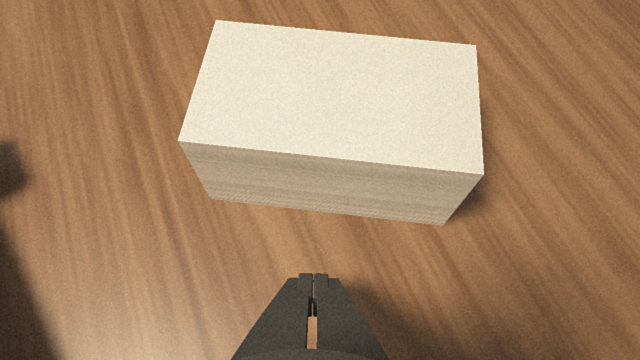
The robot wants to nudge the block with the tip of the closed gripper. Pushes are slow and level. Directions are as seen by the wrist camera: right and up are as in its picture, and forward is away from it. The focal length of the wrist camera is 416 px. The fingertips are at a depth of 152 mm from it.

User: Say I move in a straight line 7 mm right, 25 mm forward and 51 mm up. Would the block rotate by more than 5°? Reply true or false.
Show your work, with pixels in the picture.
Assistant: The push goes from (313, 281) to (330, 147).
In the picture, it goes mostly up.
The center of mass is at (334, 127). Projected to the push's height, it's at (334, 118).
The push's line passes through the center of mass.
Pushing up, through the center of mass, slides it with almost no turn.
Answer: false
